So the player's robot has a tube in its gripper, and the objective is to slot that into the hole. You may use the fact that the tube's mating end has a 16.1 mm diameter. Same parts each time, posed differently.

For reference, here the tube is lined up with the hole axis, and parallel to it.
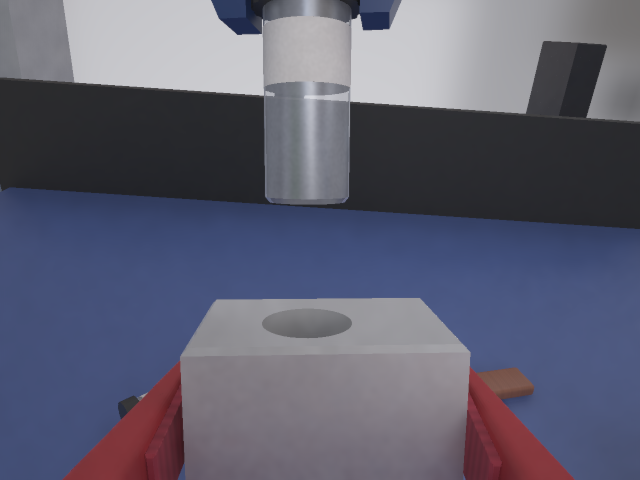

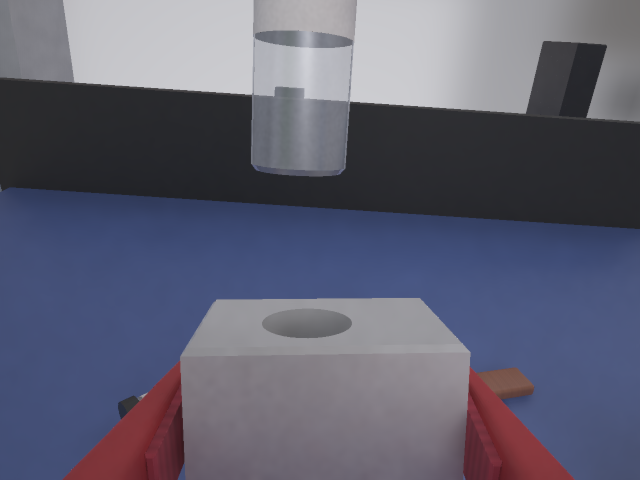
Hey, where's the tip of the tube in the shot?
(298, 170)
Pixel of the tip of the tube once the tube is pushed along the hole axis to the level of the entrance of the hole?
(298, 338)

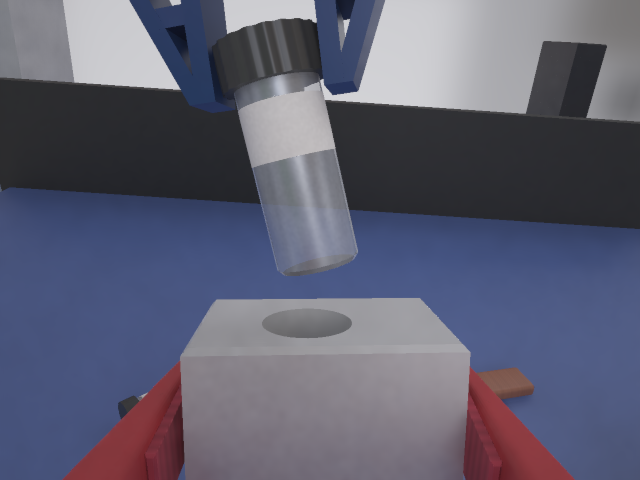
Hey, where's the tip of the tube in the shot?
(318, 264)
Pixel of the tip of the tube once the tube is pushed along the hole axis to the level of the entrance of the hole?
(318, 323)

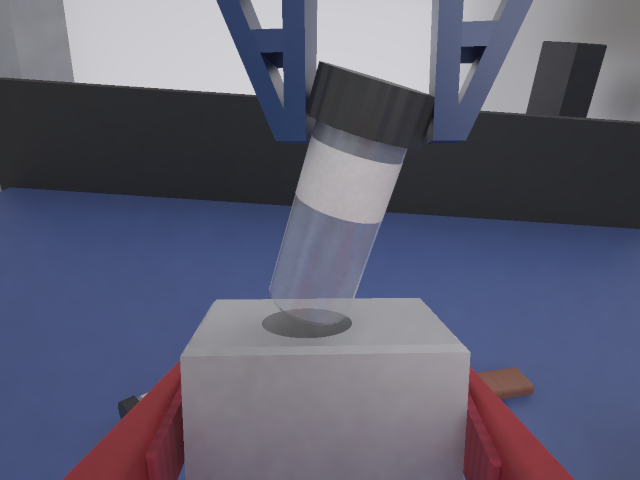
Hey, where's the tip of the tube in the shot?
(308, 303)
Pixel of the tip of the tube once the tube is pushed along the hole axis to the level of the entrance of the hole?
(308, 326)

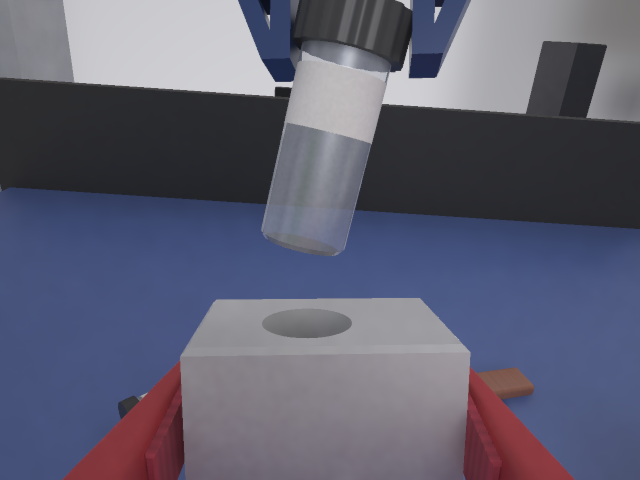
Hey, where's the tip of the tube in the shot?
(301, 243)
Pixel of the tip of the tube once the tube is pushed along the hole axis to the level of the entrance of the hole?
(302, 327)

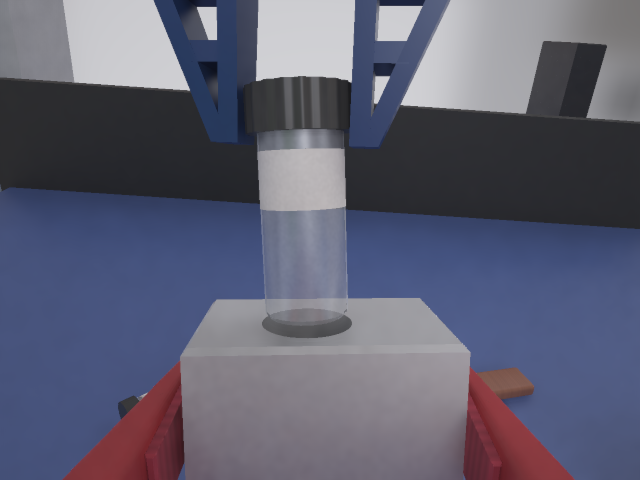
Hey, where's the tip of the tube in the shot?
(307, 313)
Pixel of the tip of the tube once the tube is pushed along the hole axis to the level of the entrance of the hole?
(307, 325)

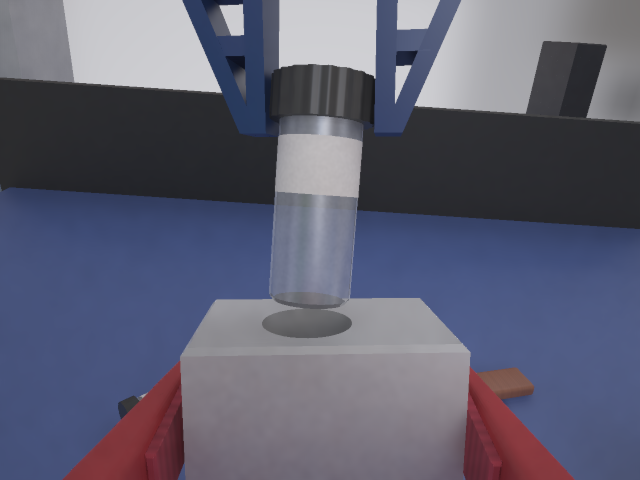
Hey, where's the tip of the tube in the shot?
(309, 299)
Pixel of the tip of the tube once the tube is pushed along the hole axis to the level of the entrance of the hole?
(309, 322)

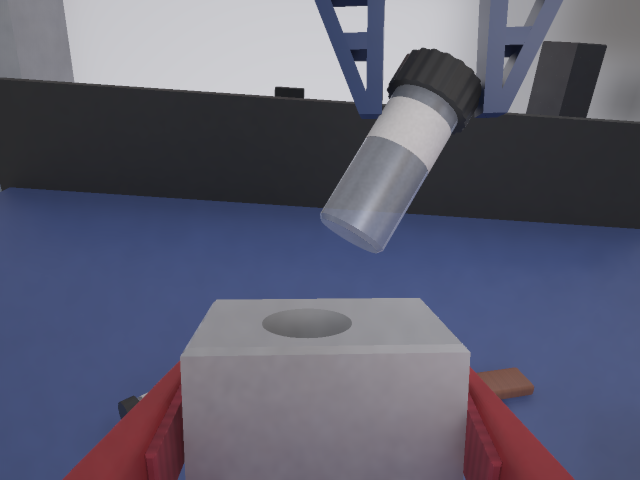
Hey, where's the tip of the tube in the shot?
(349, 236)
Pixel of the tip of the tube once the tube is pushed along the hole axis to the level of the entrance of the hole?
(348, 304)
